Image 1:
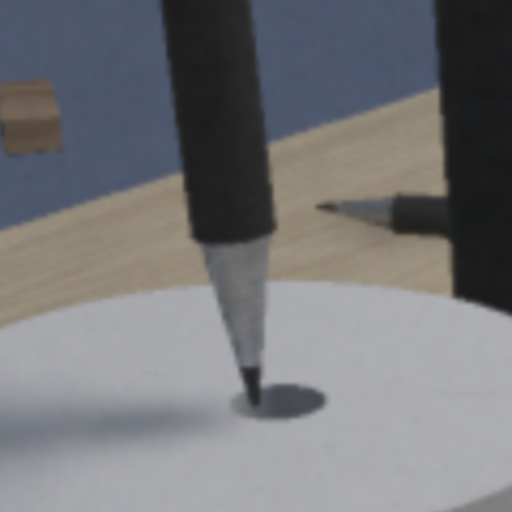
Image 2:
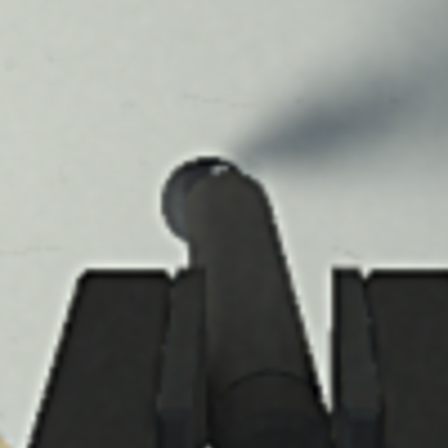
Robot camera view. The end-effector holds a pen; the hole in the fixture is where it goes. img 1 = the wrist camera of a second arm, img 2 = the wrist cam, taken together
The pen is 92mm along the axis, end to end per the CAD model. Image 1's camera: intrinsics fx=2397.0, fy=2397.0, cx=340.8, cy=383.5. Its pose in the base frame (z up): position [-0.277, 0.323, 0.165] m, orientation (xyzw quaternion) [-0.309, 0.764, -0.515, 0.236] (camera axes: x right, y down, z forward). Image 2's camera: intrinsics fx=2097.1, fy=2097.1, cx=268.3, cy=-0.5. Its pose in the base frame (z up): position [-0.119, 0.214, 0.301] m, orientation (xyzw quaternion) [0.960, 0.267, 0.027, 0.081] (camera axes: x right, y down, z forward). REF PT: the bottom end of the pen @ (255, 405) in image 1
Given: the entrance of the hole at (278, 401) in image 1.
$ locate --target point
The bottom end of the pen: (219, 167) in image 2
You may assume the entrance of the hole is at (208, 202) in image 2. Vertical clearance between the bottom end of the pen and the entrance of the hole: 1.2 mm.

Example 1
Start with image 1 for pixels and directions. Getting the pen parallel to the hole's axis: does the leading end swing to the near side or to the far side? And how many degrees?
far side, 1°

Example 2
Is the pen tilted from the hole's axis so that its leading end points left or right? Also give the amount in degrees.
right, 3°

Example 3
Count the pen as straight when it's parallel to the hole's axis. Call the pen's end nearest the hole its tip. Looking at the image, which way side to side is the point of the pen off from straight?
Right

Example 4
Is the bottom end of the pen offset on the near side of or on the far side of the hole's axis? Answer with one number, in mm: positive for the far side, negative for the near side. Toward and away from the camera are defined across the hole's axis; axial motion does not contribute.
-3.8

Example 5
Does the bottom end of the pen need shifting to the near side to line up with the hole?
no

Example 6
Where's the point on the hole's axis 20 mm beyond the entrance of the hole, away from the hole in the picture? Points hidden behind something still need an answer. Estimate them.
(268, 231)

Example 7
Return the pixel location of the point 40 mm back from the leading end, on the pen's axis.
(211, 49)

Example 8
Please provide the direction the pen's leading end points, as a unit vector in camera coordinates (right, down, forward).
[0.10, 0.93, 0.35]

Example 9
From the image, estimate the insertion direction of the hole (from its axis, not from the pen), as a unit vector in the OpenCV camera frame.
[0.04, 0.93, 0.36]

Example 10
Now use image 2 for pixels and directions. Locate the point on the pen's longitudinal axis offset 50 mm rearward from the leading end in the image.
(244, 299)

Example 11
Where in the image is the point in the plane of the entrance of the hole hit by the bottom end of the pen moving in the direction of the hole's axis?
(219, 165)

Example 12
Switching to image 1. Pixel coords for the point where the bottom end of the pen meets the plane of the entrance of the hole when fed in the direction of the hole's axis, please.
(255, 415)

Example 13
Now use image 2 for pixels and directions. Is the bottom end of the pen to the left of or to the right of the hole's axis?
right
